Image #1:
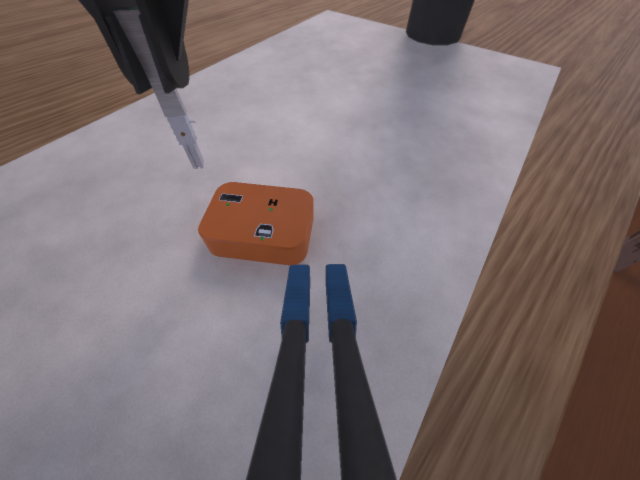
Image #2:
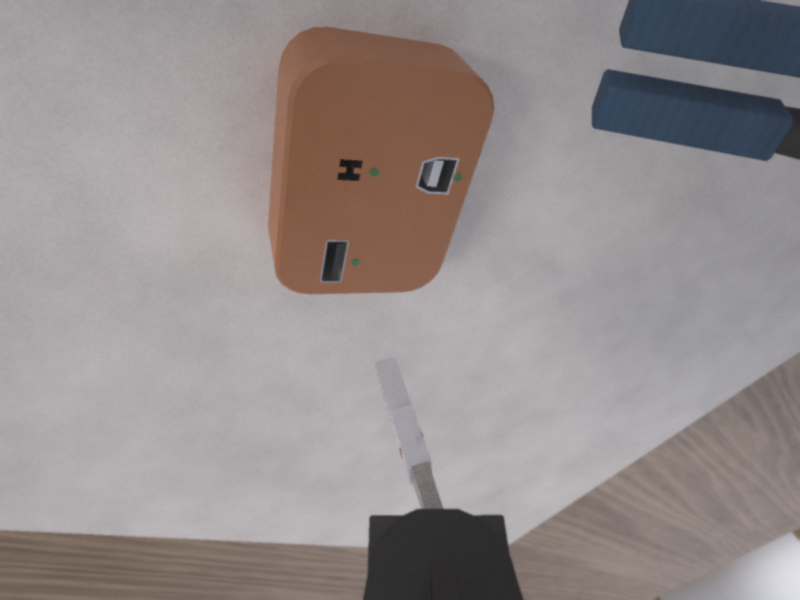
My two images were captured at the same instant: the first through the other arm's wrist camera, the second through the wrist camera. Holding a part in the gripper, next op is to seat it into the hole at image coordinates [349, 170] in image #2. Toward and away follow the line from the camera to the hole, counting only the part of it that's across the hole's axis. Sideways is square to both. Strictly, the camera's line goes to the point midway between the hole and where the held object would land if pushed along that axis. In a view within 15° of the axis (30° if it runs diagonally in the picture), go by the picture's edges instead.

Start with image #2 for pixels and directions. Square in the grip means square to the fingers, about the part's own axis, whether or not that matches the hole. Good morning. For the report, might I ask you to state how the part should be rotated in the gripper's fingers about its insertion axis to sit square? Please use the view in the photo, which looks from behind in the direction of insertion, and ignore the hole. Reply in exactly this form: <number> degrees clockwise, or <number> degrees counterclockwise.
5 degrees clockwise
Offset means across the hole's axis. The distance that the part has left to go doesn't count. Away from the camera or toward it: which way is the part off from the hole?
away
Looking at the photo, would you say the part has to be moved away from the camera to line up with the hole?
No
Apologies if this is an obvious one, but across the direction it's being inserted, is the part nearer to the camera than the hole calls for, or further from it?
further
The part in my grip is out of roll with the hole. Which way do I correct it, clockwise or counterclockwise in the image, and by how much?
Clockwise, by 17°.
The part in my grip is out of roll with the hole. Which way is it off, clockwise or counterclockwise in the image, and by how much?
Counterclockwise, by 17°.
